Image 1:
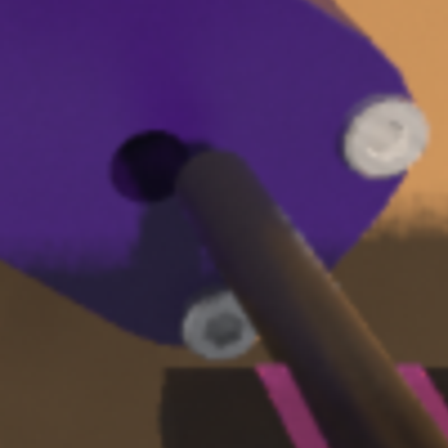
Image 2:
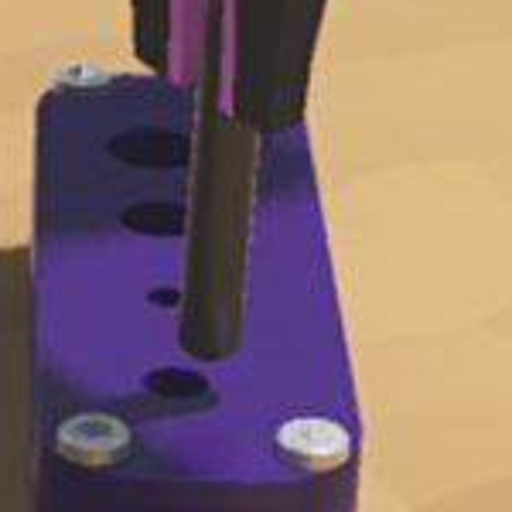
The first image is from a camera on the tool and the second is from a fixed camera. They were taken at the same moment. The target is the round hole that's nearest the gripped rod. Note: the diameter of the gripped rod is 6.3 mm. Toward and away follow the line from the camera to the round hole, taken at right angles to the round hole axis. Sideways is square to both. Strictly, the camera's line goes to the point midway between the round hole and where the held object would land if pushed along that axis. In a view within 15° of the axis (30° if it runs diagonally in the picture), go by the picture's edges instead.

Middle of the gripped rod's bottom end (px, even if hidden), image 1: [210, 180]
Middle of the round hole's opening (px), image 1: [150, 167]
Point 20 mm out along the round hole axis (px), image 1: [211, 287]
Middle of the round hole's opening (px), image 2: [175, 382]
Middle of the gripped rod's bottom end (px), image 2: [208, 351]
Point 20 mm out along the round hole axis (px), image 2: [185, 198]
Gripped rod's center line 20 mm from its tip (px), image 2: [223, 165]
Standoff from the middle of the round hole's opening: 4.8 mm
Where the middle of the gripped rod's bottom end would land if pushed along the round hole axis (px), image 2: [205, 395]
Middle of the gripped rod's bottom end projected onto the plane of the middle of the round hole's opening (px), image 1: [196, 155]
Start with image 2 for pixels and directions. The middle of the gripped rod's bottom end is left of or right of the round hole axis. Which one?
Right
